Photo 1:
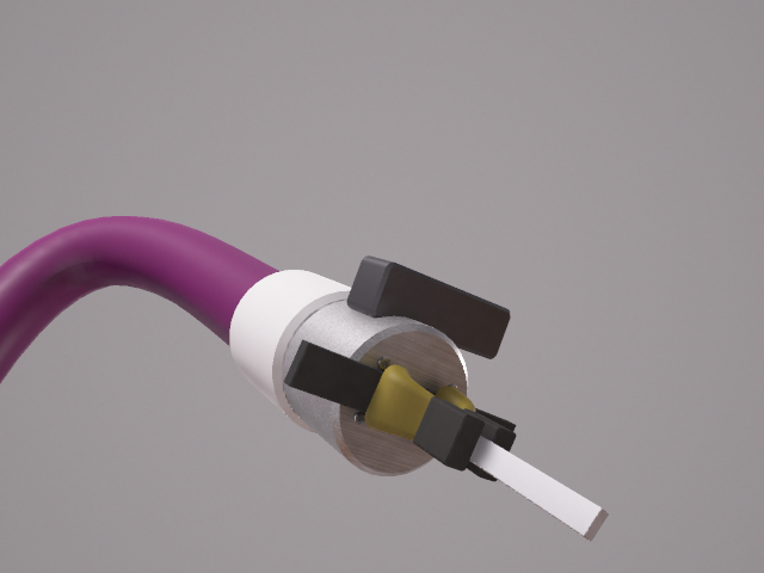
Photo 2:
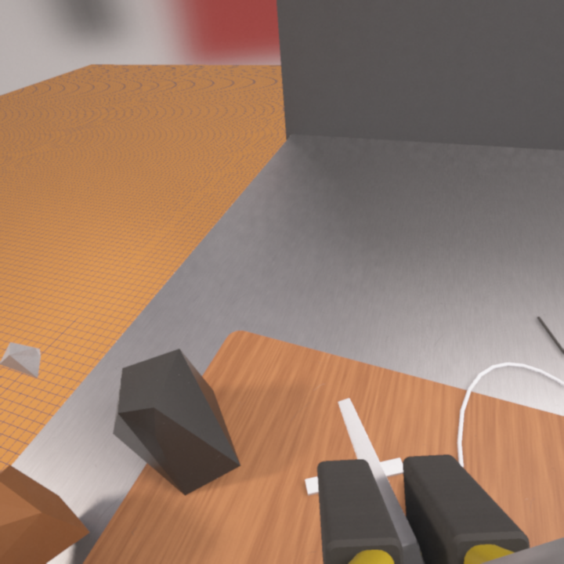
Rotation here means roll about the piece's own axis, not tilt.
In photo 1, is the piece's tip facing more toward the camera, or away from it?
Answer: Toward

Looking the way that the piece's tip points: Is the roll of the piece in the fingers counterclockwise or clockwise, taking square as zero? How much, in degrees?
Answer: Counterclockwise, 15°

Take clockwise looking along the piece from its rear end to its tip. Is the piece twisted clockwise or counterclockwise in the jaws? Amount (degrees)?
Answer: Counterclockwise, 15°
